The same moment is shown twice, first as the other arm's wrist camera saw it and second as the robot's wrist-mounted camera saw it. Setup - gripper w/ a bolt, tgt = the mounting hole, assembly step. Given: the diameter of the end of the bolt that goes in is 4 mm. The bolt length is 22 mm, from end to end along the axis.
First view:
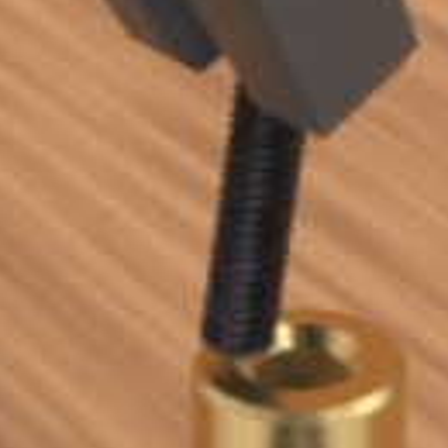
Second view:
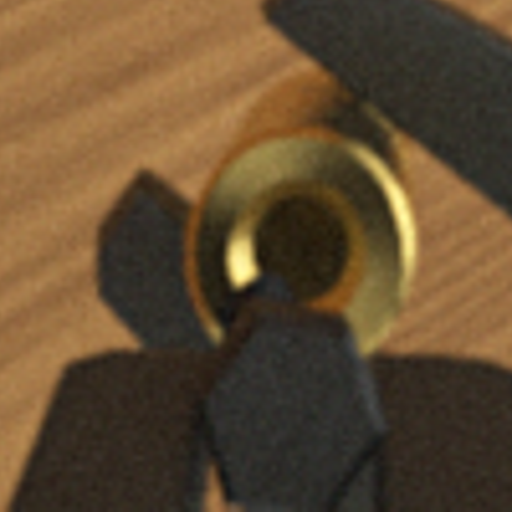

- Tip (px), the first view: (237, 339)
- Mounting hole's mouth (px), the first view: (299, 355)
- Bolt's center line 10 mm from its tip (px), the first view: (265, 147)
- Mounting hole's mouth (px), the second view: (298, 252)
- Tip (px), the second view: (261, 320)
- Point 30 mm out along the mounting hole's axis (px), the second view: (243, 455)
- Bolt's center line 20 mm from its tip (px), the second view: (287, 408)
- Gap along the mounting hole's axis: 1 mm
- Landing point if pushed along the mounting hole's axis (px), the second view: (263, 315)
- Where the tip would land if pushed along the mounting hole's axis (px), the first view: (237, 358)
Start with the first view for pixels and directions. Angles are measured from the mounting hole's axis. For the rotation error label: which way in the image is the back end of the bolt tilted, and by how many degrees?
Right, 8°
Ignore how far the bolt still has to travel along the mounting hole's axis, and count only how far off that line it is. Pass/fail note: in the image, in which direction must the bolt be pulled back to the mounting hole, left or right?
Right
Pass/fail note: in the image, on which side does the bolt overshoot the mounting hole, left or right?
Left
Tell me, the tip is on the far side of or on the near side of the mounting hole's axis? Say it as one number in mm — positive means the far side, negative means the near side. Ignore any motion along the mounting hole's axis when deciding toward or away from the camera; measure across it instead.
0
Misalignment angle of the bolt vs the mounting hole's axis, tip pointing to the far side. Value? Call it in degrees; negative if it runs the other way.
3
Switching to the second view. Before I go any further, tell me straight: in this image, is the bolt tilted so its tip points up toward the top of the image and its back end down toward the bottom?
No
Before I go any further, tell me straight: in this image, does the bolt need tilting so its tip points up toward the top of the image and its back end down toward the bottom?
Yes
